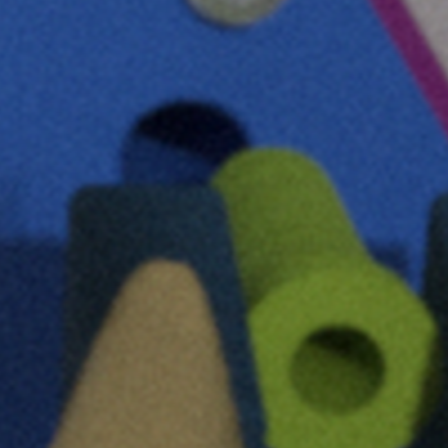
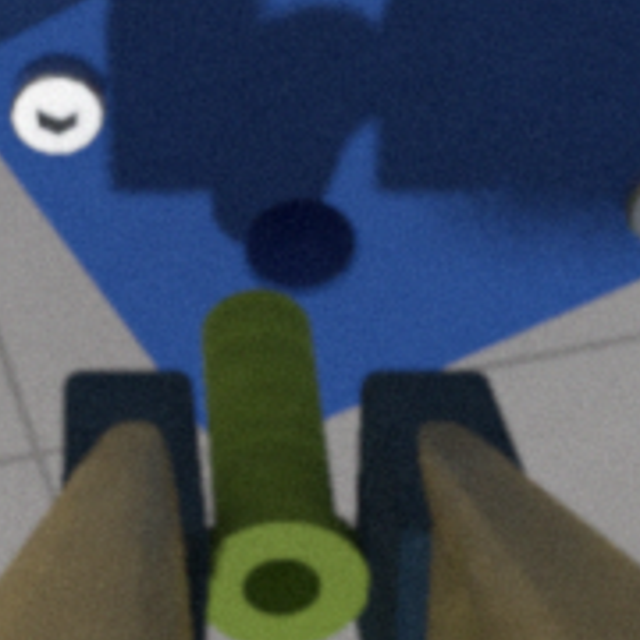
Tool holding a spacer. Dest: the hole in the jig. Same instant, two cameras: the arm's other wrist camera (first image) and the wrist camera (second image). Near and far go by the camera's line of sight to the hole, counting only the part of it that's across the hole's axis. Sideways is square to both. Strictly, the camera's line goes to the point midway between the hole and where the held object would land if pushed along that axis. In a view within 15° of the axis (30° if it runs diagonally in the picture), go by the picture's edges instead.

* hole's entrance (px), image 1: [187, 166]
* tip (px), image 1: [270, 210]
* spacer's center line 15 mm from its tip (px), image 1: [312, 310]
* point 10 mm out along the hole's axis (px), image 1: [206, 223]
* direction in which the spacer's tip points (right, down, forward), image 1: [0.05, -0.20, 0.98]
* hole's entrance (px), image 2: [300, 248]
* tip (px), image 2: [256, 333]
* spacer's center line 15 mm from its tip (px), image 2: [272, 493]
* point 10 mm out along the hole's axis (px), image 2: [314, 341]
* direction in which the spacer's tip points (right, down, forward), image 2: [0.00, -0.52, 0.85]
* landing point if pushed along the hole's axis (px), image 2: [247, 252]
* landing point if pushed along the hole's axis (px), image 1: [250, 160]
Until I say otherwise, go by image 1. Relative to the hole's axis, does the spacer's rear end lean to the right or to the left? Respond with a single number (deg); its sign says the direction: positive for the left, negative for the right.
-0.3
